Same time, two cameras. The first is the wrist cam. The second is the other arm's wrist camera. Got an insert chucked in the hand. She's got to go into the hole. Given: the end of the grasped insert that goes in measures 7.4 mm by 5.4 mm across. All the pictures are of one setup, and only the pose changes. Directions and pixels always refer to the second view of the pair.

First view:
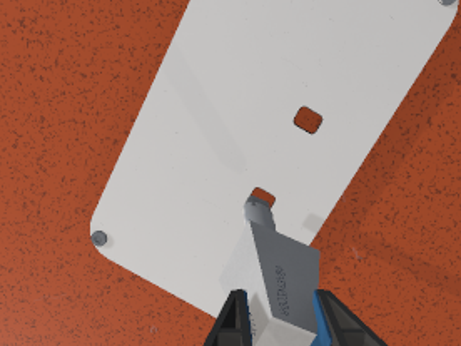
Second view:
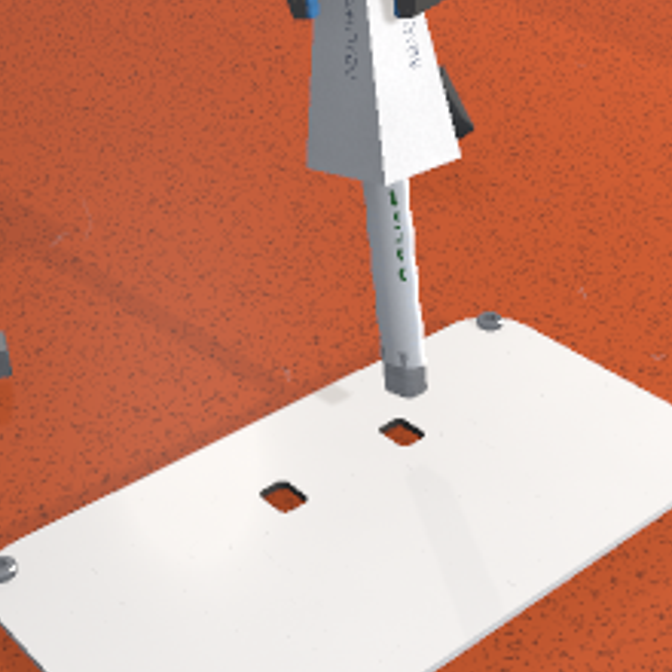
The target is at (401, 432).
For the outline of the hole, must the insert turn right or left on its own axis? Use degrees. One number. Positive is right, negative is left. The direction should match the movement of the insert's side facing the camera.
-3

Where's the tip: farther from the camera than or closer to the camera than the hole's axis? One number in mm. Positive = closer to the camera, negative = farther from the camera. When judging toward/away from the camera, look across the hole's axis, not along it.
1

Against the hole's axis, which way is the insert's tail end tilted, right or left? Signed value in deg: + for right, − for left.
-5
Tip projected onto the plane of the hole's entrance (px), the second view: (406, 434)

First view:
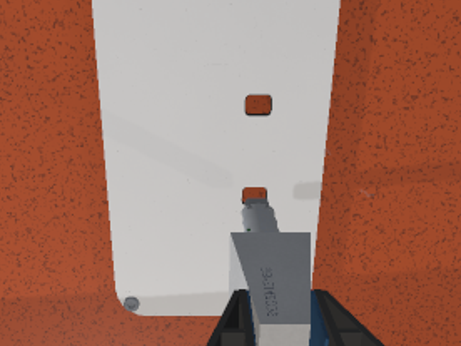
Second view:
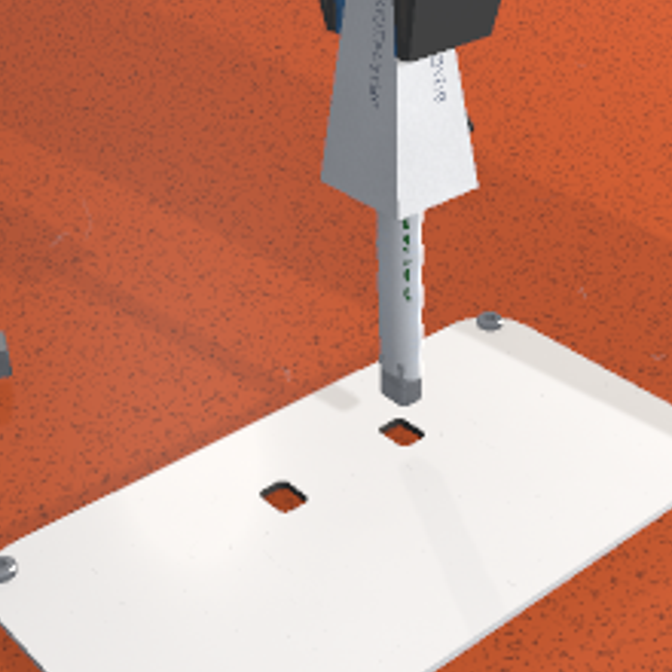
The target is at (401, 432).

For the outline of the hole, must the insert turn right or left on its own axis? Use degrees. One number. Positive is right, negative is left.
0

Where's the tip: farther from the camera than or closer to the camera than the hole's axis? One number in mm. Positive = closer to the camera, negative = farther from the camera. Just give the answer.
0

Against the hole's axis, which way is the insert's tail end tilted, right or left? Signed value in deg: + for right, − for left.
0
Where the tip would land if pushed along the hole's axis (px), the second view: (401, 432)

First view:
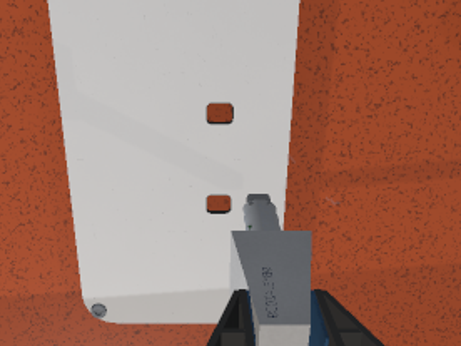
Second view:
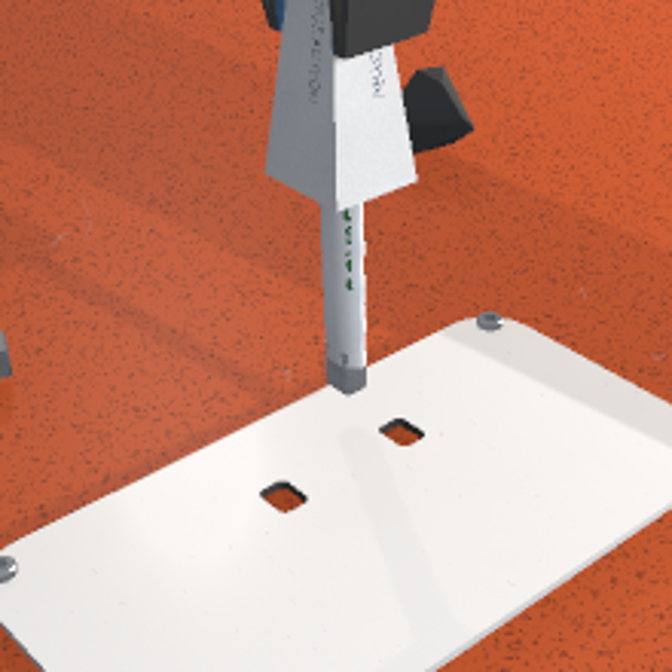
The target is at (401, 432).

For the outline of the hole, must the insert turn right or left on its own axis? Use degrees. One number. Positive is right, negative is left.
0

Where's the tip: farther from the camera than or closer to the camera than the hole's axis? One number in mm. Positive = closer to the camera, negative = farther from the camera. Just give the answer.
-7

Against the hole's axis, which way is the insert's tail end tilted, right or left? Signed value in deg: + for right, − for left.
1
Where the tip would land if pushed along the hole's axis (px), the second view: (347, 411)

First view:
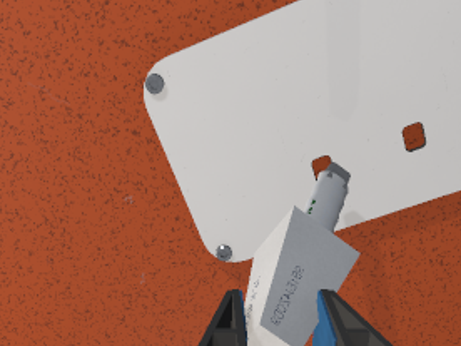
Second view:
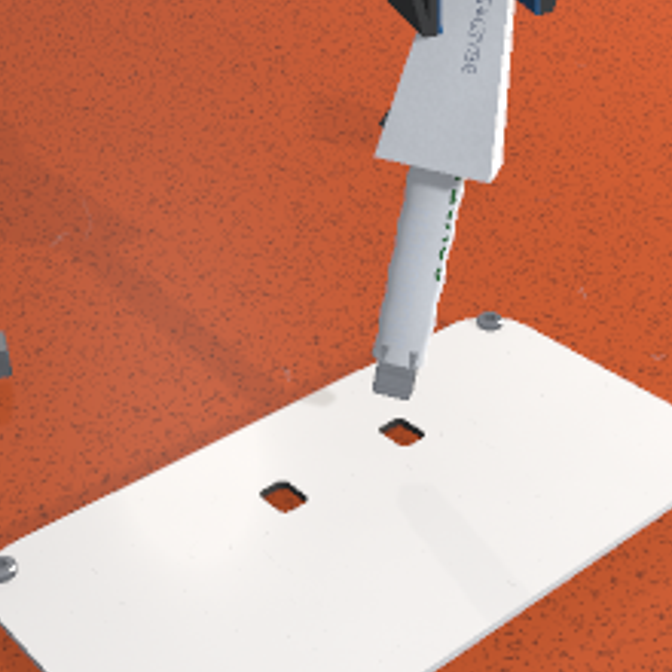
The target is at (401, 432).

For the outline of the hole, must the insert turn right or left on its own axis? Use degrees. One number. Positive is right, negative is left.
-37

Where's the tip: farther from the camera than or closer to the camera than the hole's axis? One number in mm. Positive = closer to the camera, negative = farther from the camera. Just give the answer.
3

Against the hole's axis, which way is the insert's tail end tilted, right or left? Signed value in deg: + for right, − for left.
12
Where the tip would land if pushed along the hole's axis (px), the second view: (393, 442)
